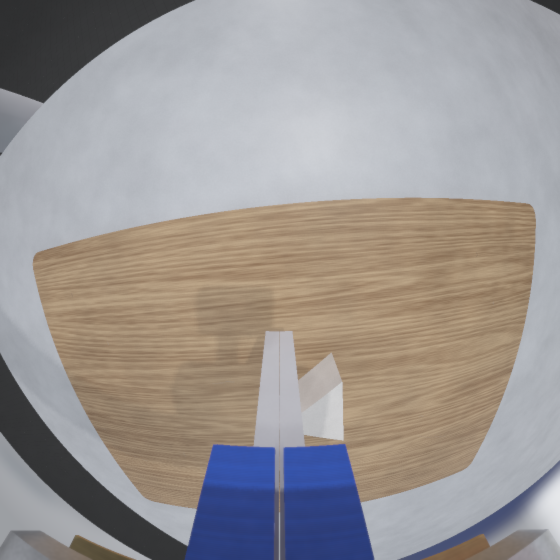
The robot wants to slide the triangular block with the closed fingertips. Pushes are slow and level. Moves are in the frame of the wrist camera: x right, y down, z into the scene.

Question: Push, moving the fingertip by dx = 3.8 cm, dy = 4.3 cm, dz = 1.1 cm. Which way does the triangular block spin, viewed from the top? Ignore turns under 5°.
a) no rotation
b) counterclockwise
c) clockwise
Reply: c

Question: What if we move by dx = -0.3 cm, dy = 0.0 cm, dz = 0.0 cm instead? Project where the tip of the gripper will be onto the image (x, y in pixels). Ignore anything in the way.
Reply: (274, 337)

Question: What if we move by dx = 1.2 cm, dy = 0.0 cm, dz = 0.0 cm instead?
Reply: (300, 337)
